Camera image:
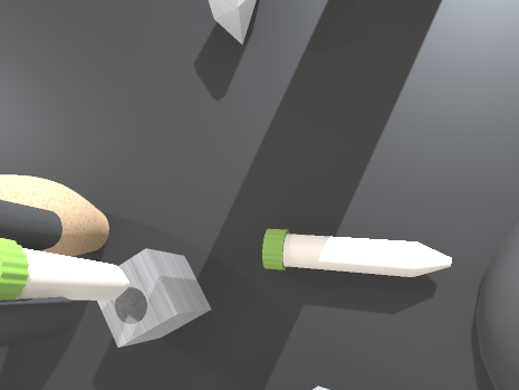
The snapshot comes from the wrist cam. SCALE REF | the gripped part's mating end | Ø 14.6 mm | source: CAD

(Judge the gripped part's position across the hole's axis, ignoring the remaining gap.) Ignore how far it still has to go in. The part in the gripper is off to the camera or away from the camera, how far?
Away from the camera, 1.4 mm.

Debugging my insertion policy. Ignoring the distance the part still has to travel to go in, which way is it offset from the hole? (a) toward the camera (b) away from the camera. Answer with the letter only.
b

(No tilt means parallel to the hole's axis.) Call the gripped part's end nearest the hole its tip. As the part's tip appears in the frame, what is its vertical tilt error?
Tip tilted down

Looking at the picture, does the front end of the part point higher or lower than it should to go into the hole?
lower

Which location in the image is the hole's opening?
(130, 305)

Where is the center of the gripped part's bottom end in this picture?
(126, 284)

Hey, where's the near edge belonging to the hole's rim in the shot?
(147, 305)

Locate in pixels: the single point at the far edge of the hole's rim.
(114, 305)

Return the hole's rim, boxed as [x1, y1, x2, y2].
[114, 287, 147, 324]

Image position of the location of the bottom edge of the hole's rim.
(131, 324)

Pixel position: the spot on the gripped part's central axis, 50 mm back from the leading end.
(43, 275)

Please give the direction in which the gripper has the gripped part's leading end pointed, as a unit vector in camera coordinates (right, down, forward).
[0.32, 0.06, 0.95]

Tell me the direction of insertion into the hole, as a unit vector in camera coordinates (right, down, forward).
[0.33, 0.02, 0.94]

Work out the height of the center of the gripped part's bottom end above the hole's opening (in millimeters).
1.2 mm

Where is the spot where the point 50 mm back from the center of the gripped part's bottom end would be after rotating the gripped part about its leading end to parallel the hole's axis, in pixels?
(41, 281)

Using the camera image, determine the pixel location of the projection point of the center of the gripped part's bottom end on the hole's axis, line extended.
(129, 305)

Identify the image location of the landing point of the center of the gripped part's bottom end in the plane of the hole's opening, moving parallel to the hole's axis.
(127, 284)
